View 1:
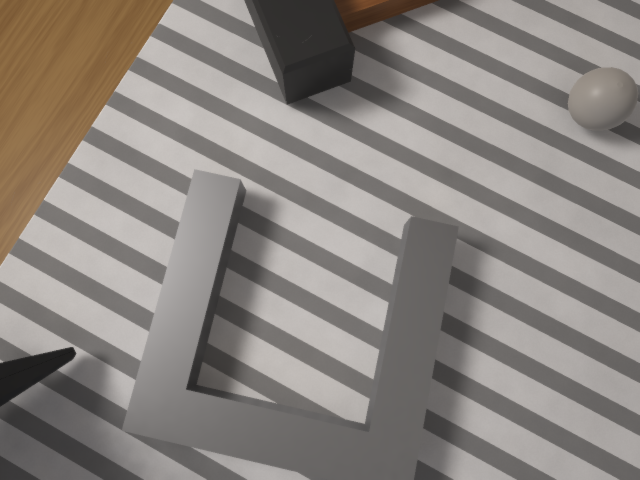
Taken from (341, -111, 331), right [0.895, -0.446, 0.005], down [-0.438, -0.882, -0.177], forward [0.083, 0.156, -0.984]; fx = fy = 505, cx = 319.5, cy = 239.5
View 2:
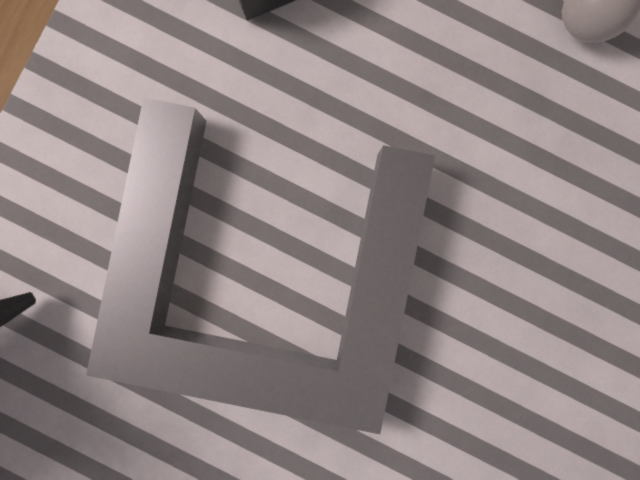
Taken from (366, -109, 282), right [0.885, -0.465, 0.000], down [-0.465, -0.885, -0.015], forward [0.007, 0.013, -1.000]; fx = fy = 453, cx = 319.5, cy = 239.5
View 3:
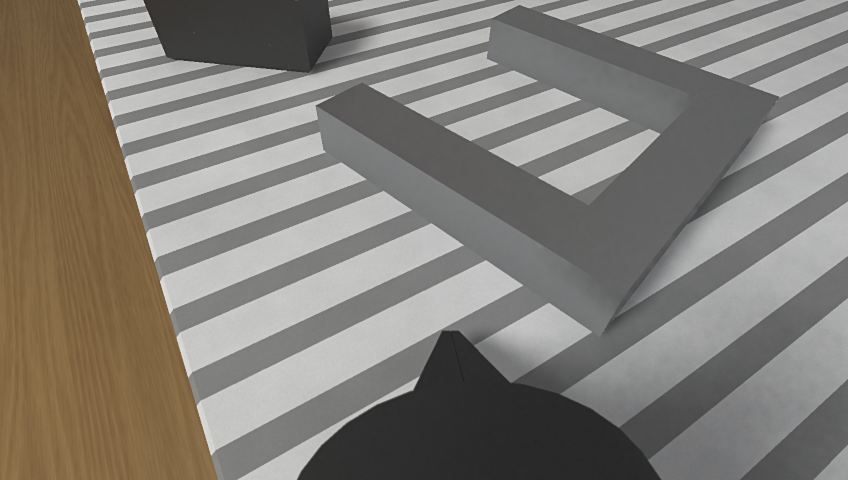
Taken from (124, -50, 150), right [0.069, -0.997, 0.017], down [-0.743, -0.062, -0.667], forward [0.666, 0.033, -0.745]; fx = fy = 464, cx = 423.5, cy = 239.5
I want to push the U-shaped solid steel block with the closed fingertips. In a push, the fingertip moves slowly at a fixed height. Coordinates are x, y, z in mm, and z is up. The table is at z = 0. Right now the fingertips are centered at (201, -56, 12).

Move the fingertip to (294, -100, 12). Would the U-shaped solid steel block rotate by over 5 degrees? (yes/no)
no
